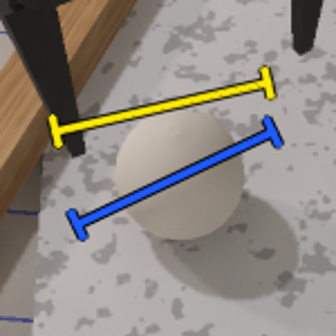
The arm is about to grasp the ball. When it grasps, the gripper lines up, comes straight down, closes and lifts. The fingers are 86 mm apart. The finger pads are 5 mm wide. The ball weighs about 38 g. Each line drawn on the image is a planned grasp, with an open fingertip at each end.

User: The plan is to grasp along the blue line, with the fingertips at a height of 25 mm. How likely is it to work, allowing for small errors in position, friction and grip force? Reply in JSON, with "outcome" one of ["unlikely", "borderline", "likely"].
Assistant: {"outcome": "likely"}
